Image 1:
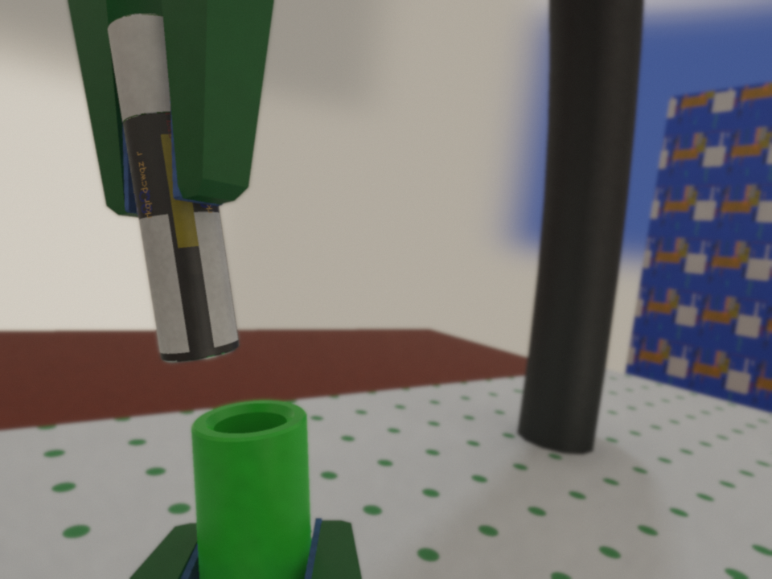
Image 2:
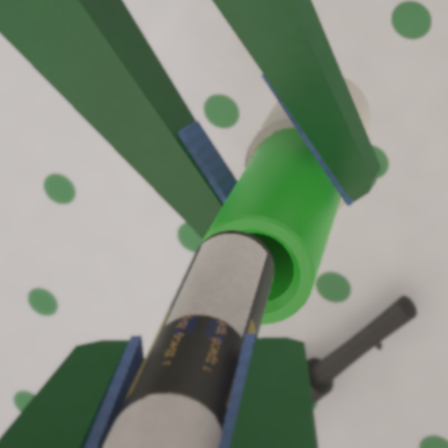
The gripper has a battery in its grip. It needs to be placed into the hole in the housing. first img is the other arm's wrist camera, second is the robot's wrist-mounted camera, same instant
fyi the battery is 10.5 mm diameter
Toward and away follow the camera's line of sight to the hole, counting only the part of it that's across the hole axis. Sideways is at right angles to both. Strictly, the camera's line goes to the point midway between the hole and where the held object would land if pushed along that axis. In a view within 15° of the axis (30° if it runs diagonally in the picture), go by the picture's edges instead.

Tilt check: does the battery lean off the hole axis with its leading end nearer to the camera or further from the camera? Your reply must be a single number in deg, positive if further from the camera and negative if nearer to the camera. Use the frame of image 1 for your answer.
-2
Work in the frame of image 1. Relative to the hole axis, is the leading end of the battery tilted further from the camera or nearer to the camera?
Nearer
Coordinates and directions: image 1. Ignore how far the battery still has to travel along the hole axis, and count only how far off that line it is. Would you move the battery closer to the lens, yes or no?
No
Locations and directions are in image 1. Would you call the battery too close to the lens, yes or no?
Yes
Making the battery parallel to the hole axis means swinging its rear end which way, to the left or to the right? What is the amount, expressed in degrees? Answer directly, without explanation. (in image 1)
5 deg right
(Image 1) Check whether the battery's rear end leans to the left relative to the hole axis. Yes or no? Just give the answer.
Yes
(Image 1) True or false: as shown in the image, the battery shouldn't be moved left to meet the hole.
True
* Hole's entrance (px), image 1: (250, 417)
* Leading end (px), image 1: (201, 354)
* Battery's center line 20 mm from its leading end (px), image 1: (179, 211)
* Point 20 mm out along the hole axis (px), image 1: (244, 288)
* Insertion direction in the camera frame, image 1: [0.02, 0.99, 0.10]
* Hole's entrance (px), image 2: (254, 272)
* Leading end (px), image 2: (233, 267)
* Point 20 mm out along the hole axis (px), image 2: (212, 365)
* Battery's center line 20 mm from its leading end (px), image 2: (197, 365)
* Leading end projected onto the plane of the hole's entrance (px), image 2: (255, 223)
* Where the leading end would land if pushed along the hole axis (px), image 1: (205, 432)
